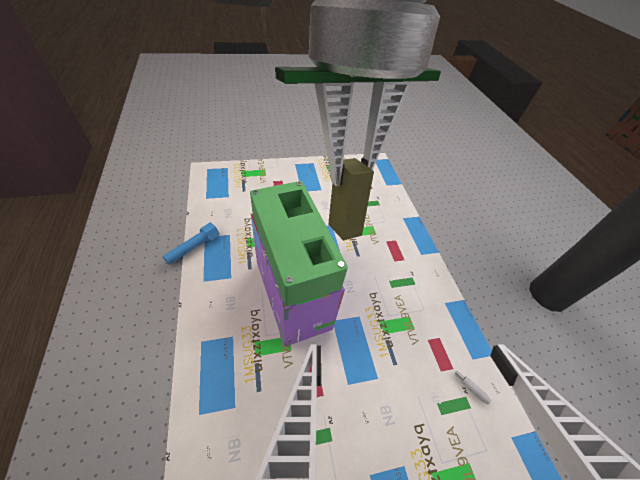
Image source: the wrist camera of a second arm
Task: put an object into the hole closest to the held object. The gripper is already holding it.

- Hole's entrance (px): x=318, y=250
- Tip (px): x=344, y=230
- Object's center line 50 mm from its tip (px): x=353, y=172
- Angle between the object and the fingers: 0 degrees
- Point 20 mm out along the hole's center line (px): x=320, y=236
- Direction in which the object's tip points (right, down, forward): [-0.07, 0.80, 0.60]
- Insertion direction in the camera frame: [-0.09, 0.62, 0.78]
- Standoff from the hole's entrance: 43.5 mm
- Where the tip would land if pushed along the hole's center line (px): x=337, y=261

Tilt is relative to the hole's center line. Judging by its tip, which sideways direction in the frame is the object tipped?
Right

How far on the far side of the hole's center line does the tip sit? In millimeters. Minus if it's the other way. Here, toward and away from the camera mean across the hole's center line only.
-8.4

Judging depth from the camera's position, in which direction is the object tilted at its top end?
Away from the camera's position

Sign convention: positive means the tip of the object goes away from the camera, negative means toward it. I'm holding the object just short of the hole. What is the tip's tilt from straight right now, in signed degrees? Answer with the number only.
-14

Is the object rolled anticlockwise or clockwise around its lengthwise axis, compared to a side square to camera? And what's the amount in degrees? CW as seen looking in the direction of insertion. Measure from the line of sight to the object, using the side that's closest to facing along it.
Anticlockwise, 36 degrees
